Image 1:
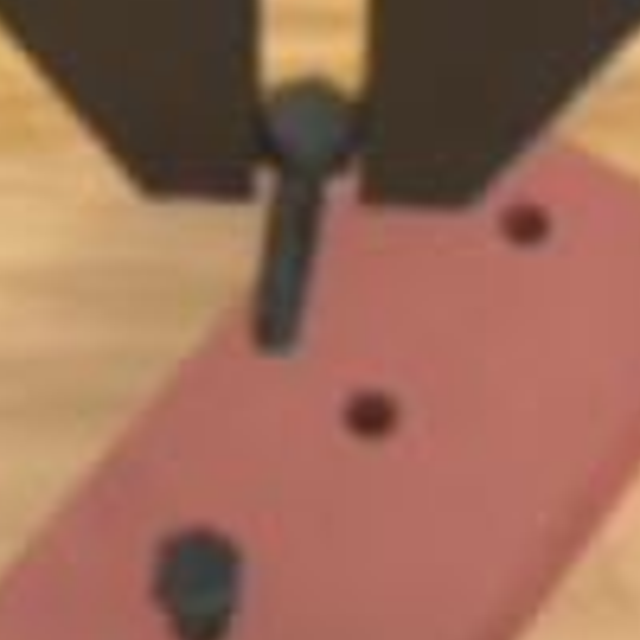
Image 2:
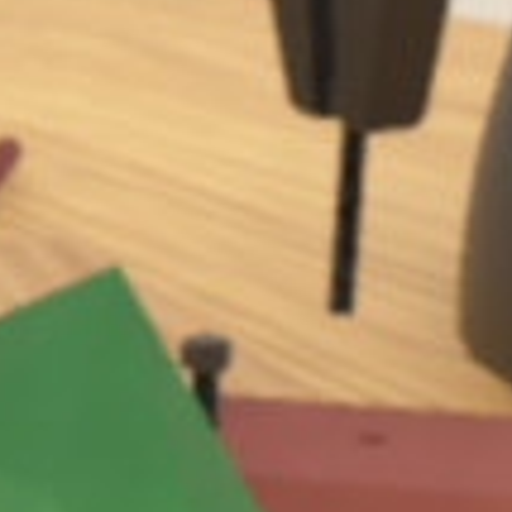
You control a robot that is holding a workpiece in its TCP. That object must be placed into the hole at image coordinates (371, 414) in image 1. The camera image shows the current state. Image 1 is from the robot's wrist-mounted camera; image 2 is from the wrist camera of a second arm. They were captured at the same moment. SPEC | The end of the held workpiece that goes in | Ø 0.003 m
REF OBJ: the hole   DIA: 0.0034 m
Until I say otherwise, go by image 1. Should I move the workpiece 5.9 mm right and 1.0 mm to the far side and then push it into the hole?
Not yet. Tilt the workpiece's upper end 4° left, pivoting on its lower end. Then make that move, and guide it straight in.
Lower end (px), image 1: (273,334)
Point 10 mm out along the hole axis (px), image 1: (378,337)
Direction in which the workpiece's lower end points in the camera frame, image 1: [-0.12, 0.53, 0.84]
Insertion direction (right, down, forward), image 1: [-0.05, 0.54, 0.84]
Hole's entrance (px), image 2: (371,439)
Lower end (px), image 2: (340,312)
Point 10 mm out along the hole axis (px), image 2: (376,341)
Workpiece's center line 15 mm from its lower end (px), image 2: (351,166)
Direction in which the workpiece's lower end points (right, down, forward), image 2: [-0.08, 0.95, 0.30]
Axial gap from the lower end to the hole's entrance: 11.5 mm
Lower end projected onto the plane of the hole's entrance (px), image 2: (335,422)
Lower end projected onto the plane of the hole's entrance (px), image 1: (272,423)

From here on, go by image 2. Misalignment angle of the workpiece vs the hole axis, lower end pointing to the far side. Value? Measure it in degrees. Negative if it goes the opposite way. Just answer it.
4

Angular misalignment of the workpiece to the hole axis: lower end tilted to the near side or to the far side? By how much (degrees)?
Far side, 4°
